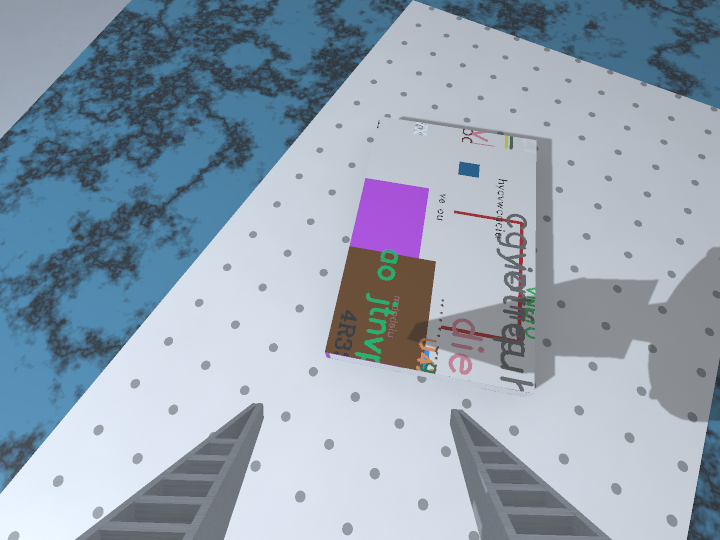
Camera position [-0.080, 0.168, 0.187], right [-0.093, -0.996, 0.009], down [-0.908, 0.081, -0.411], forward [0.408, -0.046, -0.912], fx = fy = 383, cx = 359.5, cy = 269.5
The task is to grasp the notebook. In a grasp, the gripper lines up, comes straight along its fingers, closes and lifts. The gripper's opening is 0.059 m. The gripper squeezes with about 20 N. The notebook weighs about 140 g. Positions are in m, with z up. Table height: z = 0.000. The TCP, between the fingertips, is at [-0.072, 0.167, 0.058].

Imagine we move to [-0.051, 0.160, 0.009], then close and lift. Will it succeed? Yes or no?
No

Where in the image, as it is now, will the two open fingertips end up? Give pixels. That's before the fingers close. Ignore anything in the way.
[302, 367] and [432, 370]
